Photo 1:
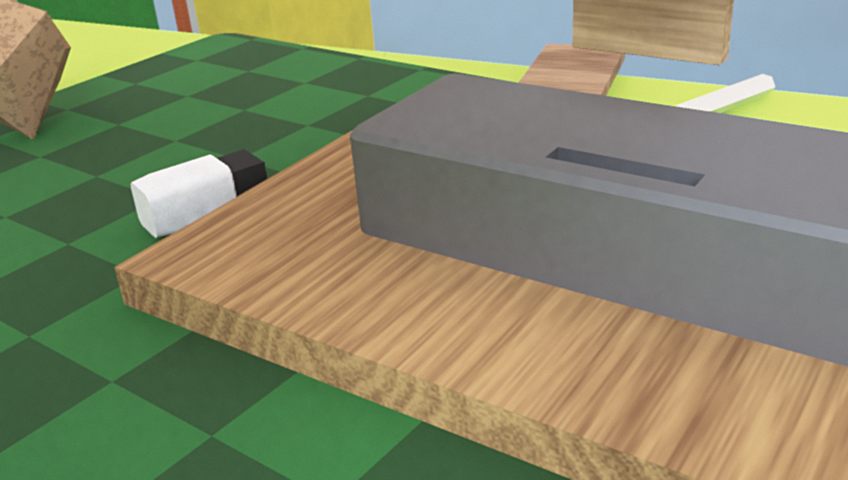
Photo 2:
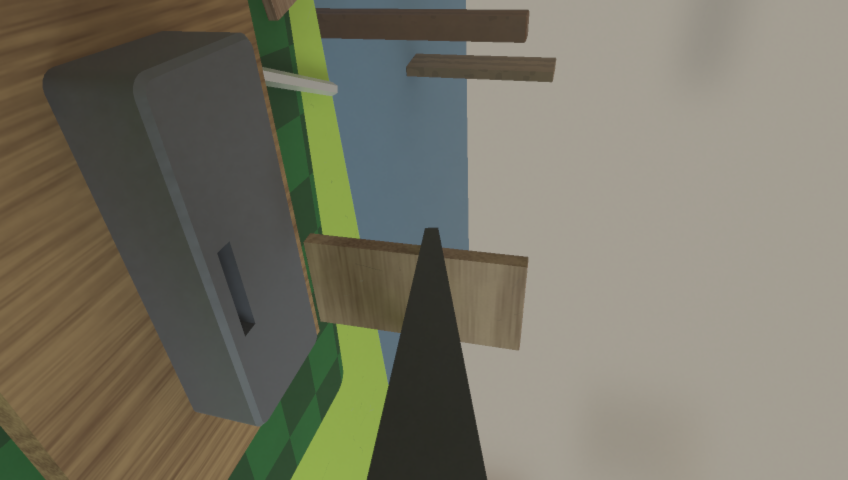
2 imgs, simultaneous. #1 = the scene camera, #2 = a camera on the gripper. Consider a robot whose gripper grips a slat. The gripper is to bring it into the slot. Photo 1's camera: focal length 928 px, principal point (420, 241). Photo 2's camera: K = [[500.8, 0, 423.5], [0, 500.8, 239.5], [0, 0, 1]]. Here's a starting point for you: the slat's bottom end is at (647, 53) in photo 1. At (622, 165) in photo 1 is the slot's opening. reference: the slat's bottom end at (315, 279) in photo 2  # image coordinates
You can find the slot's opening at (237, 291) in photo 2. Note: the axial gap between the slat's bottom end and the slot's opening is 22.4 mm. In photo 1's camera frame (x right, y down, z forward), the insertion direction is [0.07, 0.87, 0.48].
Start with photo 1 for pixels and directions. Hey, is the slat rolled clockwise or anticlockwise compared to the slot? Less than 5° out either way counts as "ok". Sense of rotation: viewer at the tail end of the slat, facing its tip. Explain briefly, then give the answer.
Across its tip, its midline runs from (577, 44) to (724, 62)
Matched to the slot, that would run from (577, 44) to (723, 62)
So it's rolled about 0°
So: ok

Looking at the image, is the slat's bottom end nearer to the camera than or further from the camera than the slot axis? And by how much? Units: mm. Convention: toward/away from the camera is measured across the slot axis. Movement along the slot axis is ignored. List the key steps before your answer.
Photo 1: tip at (647, 53), slot at (622, 165)
Photo 2: tip at (315, 279), slot at (237, 291)
Let g be the gap along the axis, d the offset away from photo 1's camera, and s the offset to the right in photo 1
s ≈ 4.4 mm
In photo 1 it looks 24.8 mm out along the axis: 0.91 g + 0.42 d = 24.8
In photo 2 it looks -8.0 mm across the axis (down is positive): -0.92 d + 0.39 s = -8.0
Solving: g = 22.4 mm, d = 10.6 mm
So: 10.6 mm further

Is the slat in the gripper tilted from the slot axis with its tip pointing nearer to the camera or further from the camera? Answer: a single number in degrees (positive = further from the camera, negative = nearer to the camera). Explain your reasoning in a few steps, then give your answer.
If it were straight, the slat would be seen about 72° from end-on
It's seen about 74° from end-on
Its tail end leans 74 - 72 = 2° further from the camera, so its tip points nearer to the camera
So: -2
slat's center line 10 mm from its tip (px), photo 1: (650, 7)
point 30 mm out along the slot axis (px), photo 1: (627, 34)
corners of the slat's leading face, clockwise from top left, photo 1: (572, 47), (581, 41), (728, 59), (720, 65)
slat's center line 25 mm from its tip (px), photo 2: (386, 288)
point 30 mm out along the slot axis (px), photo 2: (321, 304)
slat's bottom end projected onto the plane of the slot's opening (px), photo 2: (256, 270)
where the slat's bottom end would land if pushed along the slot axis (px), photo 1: (643, 147)

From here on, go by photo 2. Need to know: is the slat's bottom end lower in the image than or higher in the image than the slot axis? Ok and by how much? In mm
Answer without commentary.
7.8 mm higher

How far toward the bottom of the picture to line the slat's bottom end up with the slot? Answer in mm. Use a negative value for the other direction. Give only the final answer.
+7.8

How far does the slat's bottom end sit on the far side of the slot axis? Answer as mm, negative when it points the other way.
+8.3

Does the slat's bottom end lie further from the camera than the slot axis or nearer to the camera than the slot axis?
further
